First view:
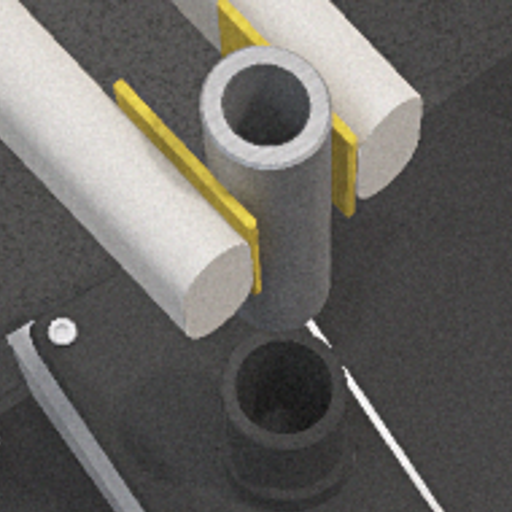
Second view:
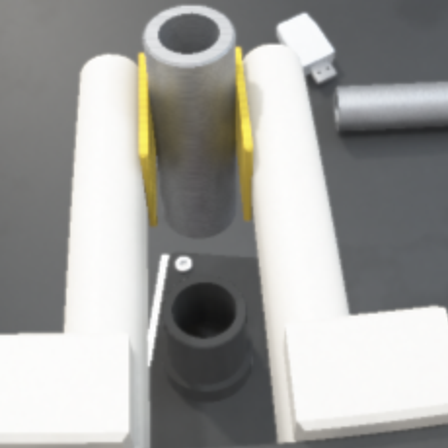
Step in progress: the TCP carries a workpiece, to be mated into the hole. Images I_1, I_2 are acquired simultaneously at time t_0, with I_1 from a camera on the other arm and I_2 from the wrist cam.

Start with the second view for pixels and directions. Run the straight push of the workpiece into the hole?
Yes. It's lined up and straight, so push it straight in.
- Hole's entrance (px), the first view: [284, 387]
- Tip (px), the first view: [276, 280]
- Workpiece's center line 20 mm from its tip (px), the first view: [272, 216]
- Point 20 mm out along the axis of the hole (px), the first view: [281, 341]
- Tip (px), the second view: [199, 208]
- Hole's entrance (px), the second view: [204, 309]
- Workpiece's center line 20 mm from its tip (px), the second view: [195, 145]
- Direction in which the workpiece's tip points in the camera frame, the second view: [0.05, 0.71, 0.70]
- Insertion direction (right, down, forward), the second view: [0.05, 0.71, 0.70]
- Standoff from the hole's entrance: 43.5 mm
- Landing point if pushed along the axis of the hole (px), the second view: [205, 309]
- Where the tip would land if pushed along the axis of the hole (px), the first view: [282, 388]
